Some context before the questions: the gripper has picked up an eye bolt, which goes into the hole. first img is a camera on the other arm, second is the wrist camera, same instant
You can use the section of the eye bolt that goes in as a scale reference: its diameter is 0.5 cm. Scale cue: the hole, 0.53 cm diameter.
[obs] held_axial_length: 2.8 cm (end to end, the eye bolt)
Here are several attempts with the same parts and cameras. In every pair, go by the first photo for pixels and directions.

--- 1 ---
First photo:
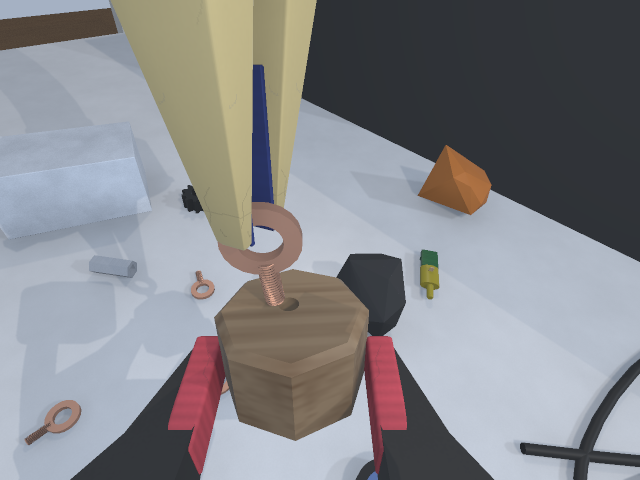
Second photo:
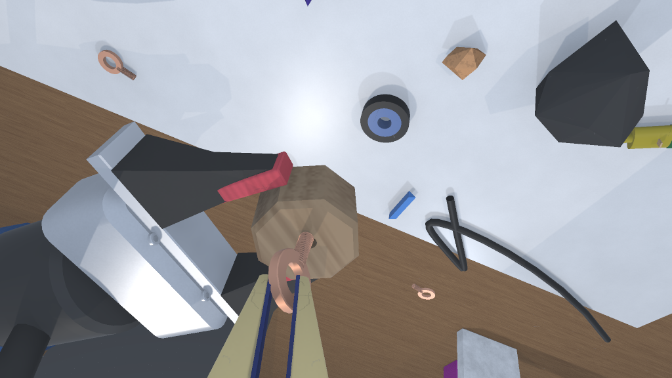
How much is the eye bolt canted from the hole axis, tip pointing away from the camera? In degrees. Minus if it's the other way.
9
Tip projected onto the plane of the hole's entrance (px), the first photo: x=275, y=302

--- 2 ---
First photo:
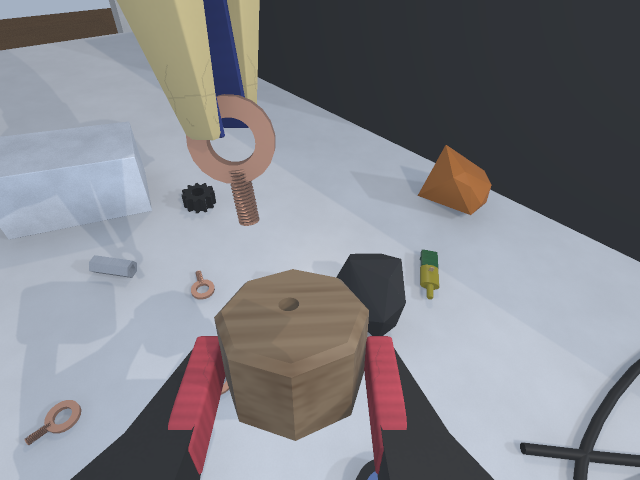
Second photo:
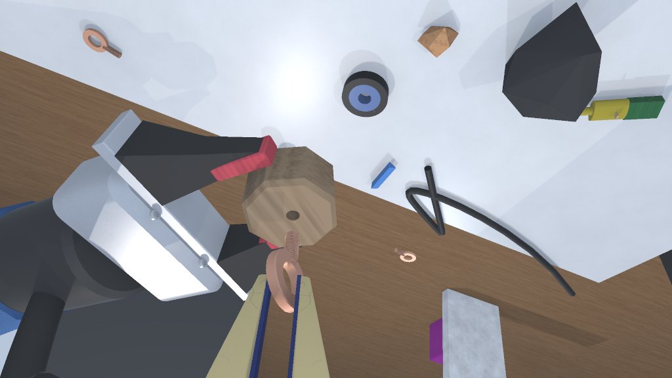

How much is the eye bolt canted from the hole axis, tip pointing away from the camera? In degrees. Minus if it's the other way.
-1
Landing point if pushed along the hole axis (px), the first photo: x=257, y=291

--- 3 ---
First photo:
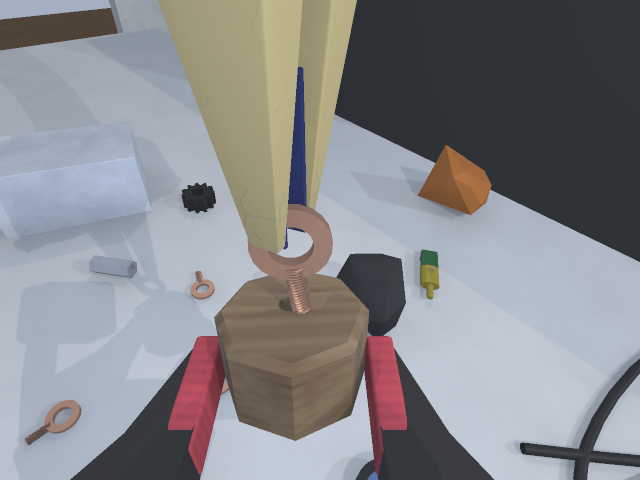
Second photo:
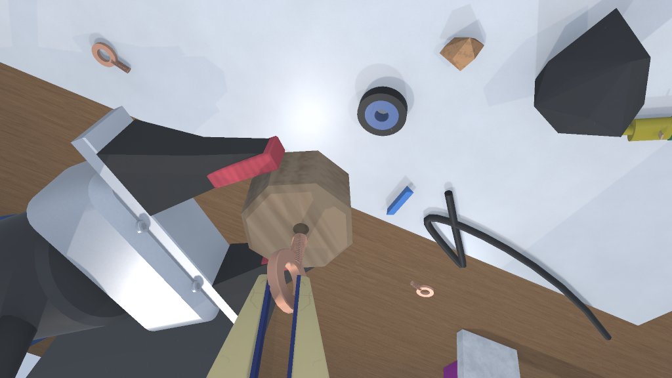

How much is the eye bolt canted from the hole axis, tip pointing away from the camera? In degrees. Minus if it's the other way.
4
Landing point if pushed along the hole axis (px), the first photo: x=301, y=308

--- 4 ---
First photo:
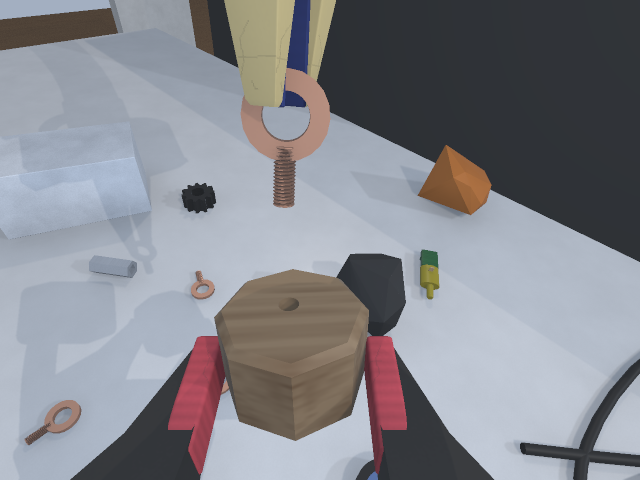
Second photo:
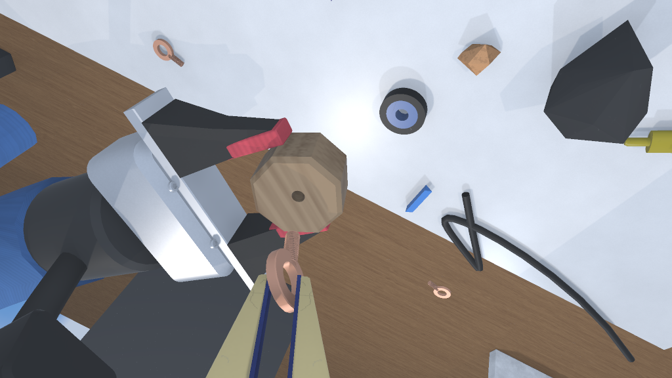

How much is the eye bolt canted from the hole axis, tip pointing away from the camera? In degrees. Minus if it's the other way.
-6
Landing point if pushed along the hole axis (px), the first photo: x=289, y=294

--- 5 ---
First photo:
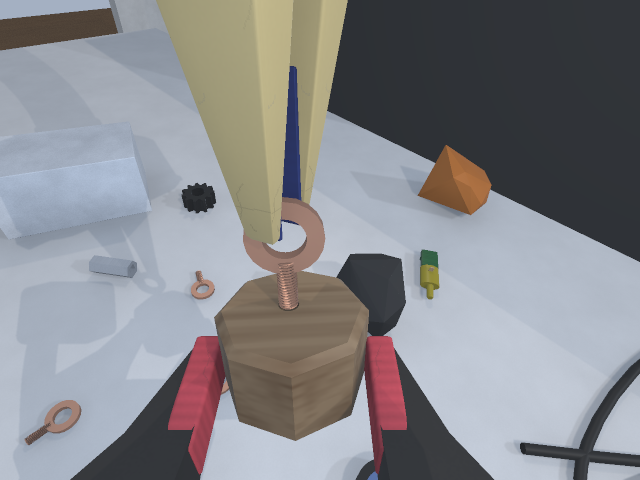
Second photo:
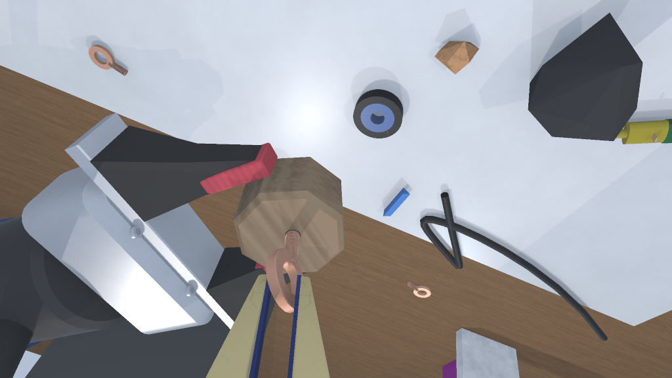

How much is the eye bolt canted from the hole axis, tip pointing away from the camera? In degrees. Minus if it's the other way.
0
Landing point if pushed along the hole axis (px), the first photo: x=288, y=304

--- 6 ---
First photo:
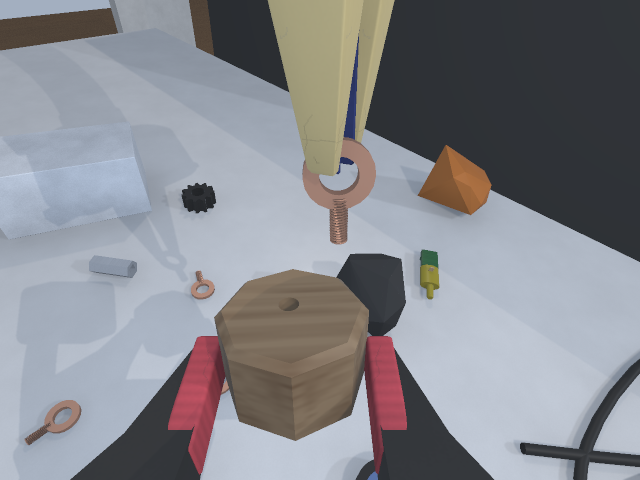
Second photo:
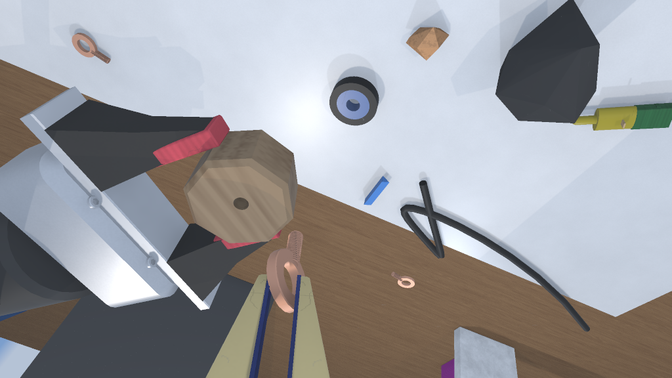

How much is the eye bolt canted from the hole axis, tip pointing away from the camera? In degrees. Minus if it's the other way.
2
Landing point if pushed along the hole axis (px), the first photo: x=338, y=269
